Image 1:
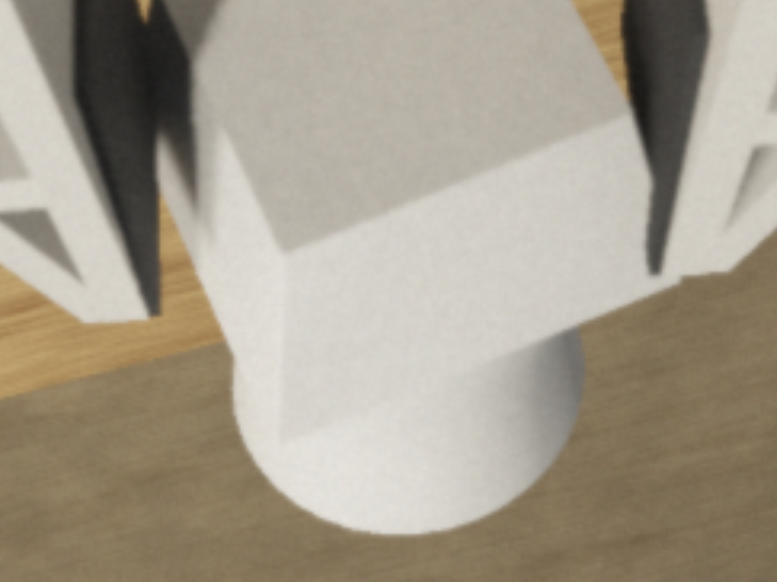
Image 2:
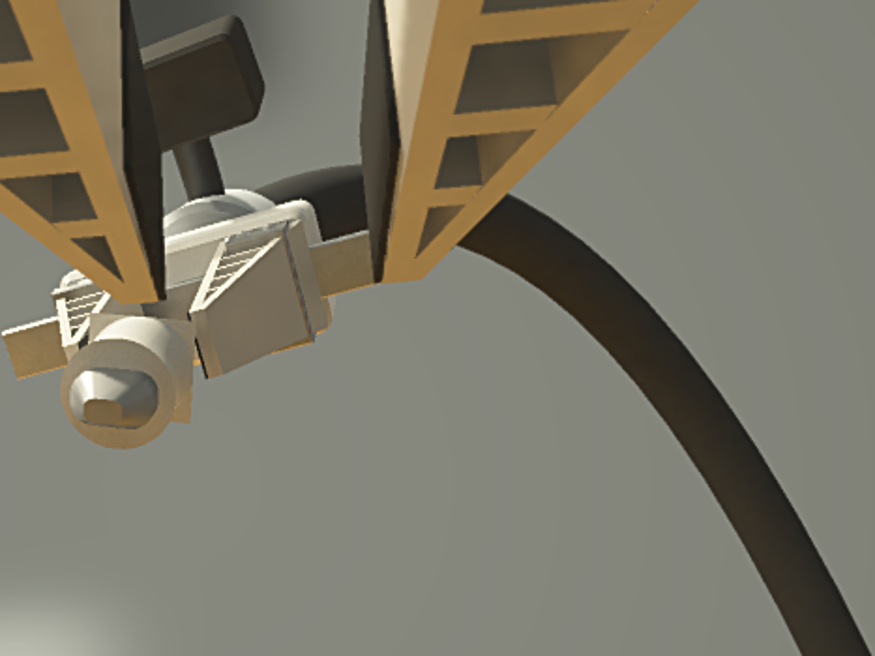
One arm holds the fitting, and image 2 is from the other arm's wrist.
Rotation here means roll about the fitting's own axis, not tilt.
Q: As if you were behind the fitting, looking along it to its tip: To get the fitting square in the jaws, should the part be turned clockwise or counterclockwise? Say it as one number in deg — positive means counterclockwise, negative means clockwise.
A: -20

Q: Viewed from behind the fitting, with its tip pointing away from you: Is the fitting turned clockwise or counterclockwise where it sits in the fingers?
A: counterclockwise
